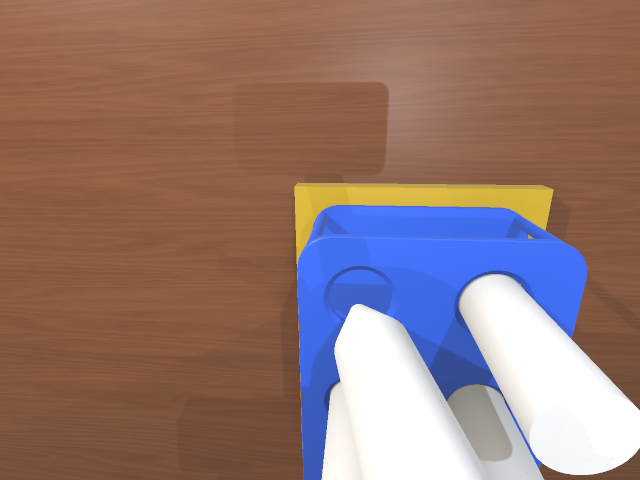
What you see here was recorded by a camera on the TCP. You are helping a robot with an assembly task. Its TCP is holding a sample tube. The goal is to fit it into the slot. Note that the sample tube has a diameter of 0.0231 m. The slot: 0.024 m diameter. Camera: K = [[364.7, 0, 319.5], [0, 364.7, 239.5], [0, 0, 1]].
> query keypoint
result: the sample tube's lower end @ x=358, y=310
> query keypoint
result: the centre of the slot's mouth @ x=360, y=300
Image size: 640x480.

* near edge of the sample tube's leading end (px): x=358, y=303
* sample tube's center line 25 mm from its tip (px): x=375, y=356
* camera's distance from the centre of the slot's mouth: 14.0 cm
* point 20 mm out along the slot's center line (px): x=360, y=329
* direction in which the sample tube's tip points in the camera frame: [-0.11, -0.35, 0.93]
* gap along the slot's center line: 9 mm
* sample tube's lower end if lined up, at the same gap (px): x=360, y=311
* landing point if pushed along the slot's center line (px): x=358, y=299
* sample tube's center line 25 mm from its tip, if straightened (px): x=357, y=354

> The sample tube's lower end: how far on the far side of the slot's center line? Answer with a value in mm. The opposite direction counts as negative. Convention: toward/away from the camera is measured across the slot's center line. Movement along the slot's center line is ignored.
0

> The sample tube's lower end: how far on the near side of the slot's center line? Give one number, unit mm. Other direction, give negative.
0

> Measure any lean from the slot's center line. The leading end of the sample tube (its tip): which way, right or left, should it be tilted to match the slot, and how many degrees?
Right, 11.9°

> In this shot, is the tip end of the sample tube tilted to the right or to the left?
It's tilted to the left.

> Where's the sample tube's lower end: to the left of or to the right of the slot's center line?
left

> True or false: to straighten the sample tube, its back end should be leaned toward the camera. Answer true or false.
true

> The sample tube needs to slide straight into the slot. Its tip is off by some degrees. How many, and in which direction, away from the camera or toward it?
2.7 degrees, toward the camera.
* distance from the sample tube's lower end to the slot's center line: 1 mm
